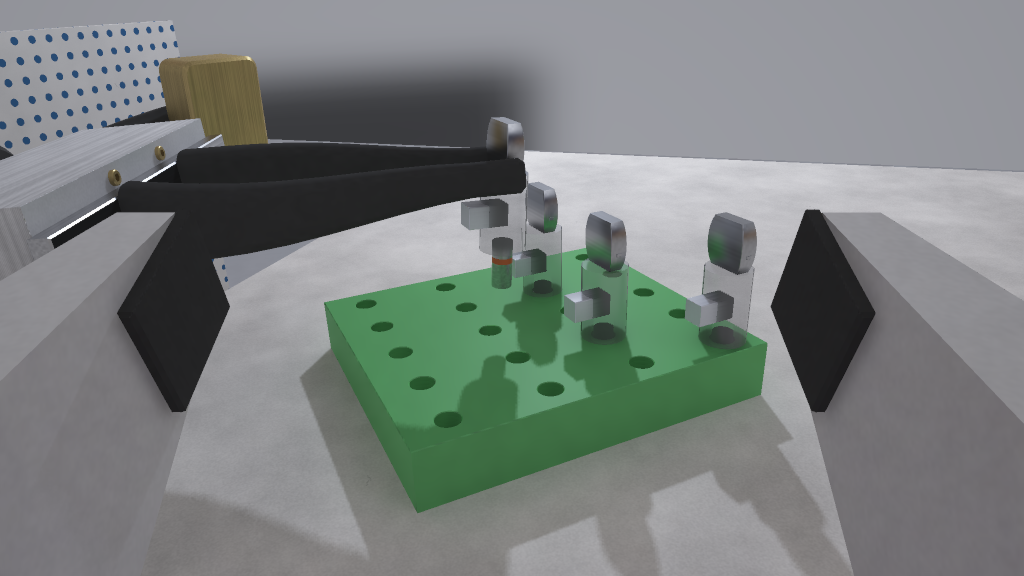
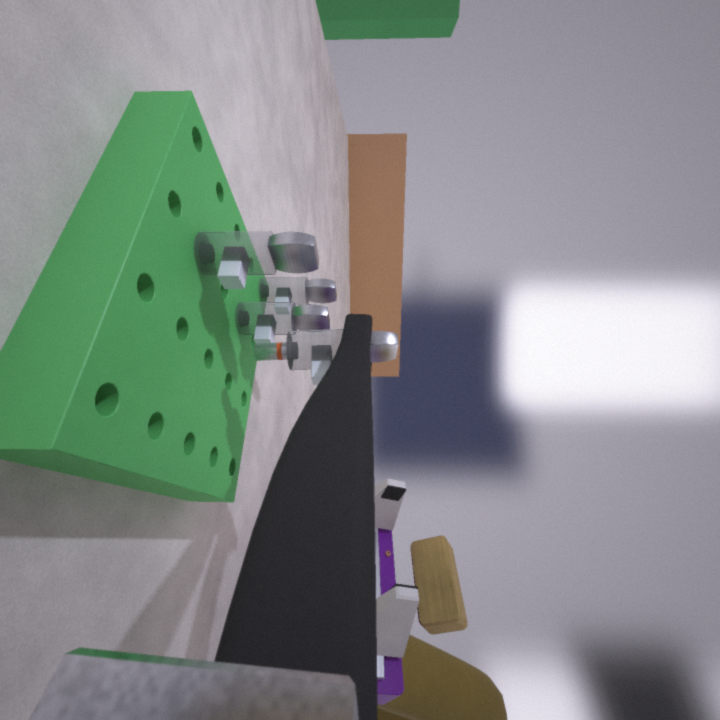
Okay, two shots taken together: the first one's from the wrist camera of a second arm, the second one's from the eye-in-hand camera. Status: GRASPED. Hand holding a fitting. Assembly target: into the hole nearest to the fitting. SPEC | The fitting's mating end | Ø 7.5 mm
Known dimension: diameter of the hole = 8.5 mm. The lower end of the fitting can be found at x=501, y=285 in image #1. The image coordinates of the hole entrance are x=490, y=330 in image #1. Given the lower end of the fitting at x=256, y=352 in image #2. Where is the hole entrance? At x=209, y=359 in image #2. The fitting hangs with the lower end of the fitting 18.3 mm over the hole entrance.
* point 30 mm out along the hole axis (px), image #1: x=486, y=256
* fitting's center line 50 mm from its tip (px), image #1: x=505, y=149
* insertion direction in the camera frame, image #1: [0.03, 0.92, 0.40]
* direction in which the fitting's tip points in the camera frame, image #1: [-0.03, 0.92, 0.39]
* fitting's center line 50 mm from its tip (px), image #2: x=373, y=347
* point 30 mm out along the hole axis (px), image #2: x=281, y=359
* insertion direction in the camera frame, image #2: [-1.00, -0.01, 0.03]
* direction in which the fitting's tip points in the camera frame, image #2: [-1.00, 0.04, -0.01]
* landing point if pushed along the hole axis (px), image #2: x=213, y=351
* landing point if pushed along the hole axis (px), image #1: x=503, y=329
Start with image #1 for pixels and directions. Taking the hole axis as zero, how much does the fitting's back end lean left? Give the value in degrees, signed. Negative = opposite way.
-4
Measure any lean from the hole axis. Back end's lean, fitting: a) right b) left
a
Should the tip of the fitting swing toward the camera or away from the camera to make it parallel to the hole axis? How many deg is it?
0 deg
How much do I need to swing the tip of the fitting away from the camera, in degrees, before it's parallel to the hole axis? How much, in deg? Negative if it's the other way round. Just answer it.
0
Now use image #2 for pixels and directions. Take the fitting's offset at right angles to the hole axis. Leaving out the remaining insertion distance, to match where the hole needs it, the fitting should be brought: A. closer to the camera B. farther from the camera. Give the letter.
A
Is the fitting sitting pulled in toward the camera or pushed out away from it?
Pushed out away from the camera, 3.9 mm.
